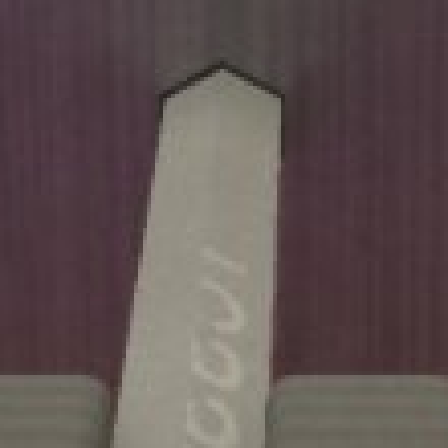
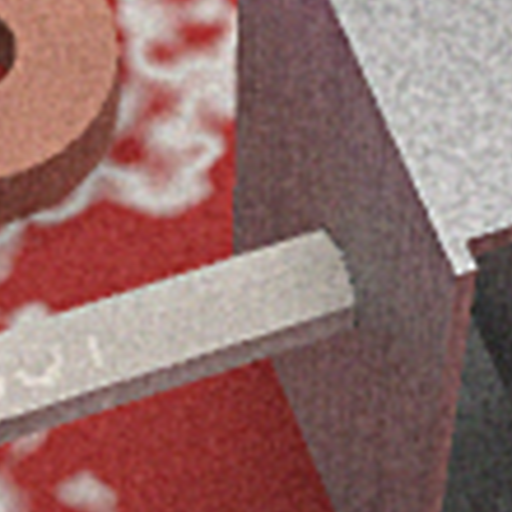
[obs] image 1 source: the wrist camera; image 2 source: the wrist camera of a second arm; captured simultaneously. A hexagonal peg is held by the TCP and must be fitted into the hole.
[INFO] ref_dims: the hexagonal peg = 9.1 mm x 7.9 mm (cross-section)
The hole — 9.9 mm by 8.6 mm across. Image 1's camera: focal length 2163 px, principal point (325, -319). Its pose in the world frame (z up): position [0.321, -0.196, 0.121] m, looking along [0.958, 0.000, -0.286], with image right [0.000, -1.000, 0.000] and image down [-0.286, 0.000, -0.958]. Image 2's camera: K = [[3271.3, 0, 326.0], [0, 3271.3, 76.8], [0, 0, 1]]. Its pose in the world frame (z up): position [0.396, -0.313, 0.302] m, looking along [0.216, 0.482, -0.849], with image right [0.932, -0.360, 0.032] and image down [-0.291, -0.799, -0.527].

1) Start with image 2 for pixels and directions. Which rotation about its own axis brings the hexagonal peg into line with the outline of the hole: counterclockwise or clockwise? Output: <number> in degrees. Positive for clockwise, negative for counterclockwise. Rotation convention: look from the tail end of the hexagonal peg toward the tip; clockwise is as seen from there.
0
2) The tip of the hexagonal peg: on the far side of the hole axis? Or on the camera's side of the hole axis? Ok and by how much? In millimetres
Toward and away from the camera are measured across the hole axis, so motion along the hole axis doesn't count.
Far side, 0.1 mm
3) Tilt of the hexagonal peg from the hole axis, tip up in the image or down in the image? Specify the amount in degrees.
0°
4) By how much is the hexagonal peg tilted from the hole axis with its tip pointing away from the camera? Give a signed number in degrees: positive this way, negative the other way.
0
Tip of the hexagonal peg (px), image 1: (223, 129)
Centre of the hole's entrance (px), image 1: (222, 126)
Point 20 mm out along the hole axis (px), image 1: (206, 289)
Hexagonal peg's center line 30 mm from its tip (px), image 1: (198, 393)
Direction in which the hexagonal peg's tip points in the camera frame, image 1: [0.00, -0.29, 0.96]
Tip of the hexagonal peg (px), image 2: (338, 278)
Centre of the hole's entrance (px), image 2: (340, 276)
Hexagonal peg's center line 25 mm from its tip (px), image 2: (67, 366)
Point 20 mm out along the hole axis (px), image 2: (124, 346)
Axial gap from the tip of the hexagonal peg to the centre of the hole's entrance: 0.2 mm
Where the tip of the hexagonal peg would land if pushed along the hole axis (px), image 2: (340, 278)
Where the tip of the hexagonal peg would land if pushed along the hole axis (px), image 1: (223, 128)
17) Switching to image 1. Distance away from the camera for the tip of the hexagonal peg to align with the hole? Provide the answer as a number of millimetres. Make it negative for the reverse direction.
-0.1
